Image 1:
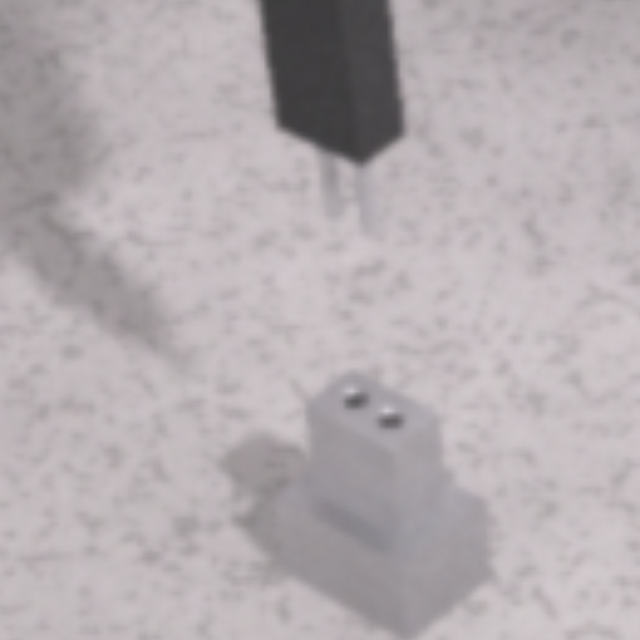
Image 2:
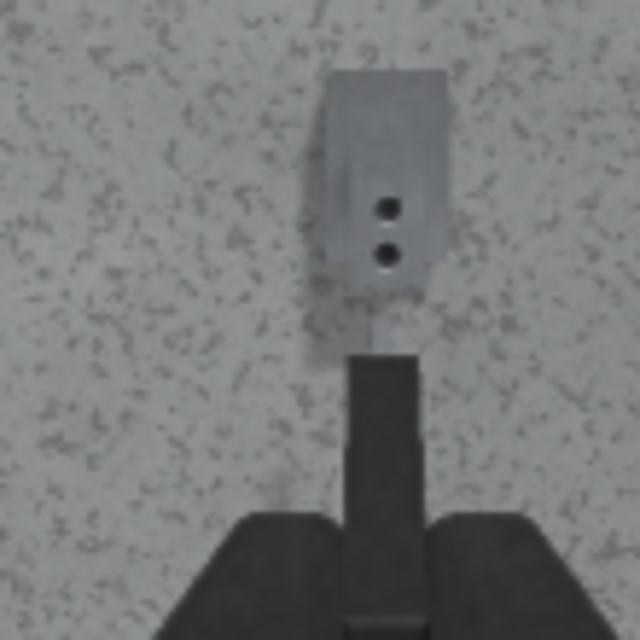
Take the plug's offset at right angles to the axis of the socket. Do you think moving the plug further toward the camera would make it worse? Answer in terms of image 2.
No
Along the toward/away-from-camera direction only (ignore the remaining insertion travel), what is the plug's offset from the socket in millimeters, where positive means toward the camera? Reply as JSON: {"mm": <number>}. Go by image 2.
{"mm": -1}
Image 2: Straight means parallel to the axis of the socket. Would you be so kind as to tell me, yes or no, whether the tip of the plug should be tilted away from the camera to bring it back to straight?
Yes
